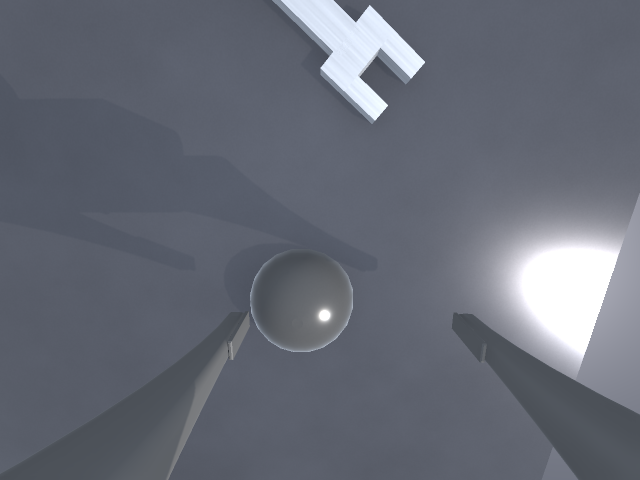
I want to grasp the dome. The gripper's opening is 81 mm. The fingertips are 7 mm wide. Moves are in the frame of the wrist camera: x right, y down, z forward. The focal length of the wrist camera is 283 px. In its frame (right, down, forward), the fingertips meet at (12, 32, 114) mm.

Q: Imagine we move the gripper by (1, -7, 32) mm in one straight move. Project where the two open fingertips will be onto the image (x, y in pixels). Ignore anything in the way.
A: (266, 287) and (424, 288)

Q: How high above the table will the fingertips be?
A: -4 mm

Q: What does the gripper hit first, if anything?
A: The dome

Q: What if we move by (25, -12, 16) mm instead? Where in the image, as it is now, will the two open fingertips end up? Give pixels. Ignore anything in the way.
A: (311, 283) and (490, 284)
